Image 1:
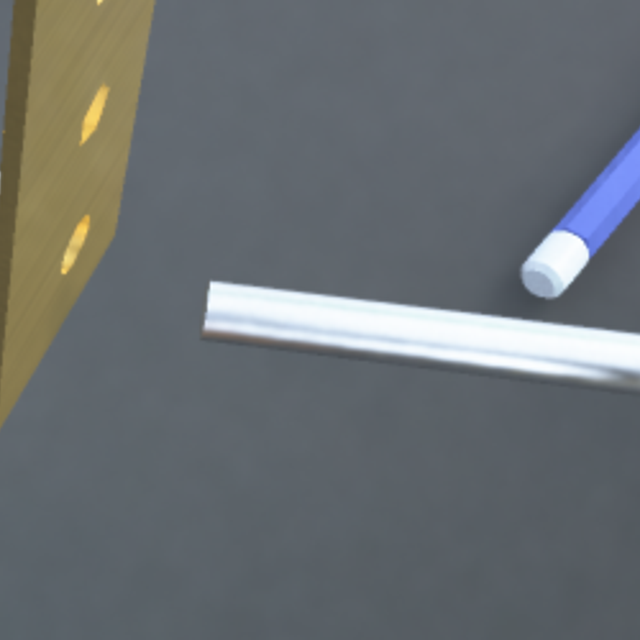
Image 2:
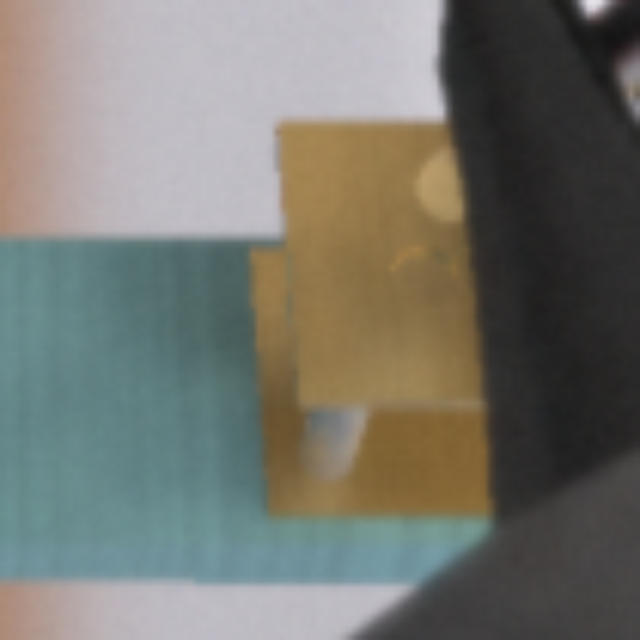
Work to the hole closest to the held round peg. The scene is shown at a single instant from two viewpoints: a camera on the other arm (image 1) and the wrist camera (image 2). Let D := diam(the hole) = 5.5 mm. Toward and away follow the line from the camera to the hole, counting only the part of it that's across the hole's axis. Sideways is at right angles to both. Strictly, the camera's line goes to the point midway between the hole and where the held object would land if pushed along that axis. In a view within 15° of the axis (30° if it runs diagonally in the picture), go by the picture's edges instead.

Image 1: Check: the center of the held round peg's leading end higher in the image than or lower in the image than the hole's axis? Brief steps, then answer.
Tip at (204, 310), hole at (75, 244)
Gap along the axis ≈ 12.7 mm
Pushed straight in, it lands at (69, 254)
Its miss has a component of 11.5 px toward the bottom of the picture
Scale that way ≈ 11.63 px/mm
Offset = 11.5 / 11.63 = 1.0 mm
So: Lower

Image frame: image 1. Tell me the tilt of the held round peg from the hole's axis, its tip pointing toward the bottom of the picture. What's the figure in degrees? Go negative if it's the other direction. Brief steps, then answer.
Tip at (204, 310)
30 mm back along its center line: (562, 355)
If it were straight, that would be at (543, 451)
The difference has a component of 98.0 px toward the top of the picture
At about 12.32 px/mm, that's 98.0 / 12.32 = 8.0 mm
Its back end leans asin(8.0 / 30) = 15° that way, so its tip points toward the bottom of the picture
So: 15

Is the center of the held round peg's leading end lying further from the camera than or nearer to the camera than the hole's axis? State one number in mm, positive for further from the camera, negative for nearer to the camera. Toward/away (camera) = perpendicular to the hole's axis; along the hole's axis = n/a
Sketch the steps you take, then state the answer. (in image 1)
Image 1: tip at (204, 310), hole at (75, 244)
Image 2: tip at (450, 188), hole at (426, 275)
Let g be the gap along the axis, d the offset away from image 1's camera, and s the offset downward in image 1
s ≈ 1.0 mm
In image 1 it looks 12.3 mm out along the axis: 0.98 g + 0.2 d = 12.3
In image 2 it looks 7.0 mm out along the axis: 0.47 g - 0.76 d + 0.46 s = 7.0
Solving: g = 12.7 mm, d = -0.7 mm
So: -0.7

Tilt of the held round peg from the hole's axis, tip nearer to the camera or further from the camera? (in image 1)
Nearer
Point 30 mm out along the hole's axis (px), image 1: (401, 379)
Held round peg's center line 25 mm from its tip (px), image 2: (517, 133)
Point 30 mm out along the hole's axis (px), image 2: (489, 91)
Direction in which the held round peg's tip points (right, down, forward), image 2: [0.00, 0.29, 0.96]
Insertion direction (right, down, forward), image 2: [0.00, 0.59, 0.81]
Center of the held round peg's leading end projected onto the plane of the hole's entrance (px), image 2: (425, 261)
